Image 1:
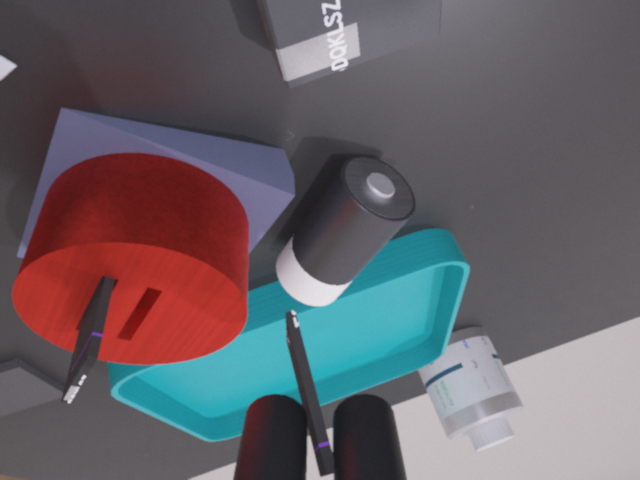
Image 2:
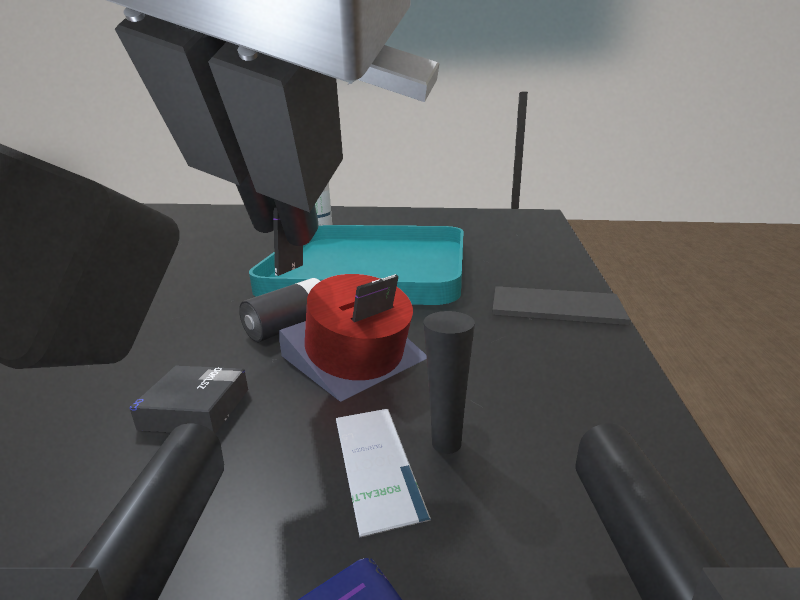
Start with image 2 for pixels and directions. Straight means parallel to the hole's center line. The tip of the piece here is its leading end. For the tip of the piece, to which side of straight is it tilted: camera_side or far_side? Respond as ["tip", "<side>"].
["tip", "camera_side"]
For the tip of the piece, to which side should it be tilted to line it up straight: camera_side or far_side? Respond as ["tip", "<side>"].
["tip", "far_side"]
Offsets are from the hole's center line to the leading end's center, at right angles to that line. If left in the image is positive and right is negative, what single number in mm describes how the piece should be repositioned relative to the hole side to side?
-37.0 mm
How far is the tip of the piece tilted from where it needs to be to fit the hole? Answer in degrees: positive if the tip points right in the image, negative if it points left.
+4°
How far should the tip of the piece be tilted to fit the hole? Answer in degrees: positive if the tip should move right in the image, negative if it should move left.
-4°
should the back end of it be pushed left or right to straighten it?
right
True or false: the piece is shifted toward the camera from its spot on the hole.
False
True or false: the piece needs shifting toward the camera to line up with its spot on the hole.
True
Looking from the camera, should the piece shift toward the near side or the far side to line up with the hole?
Near side
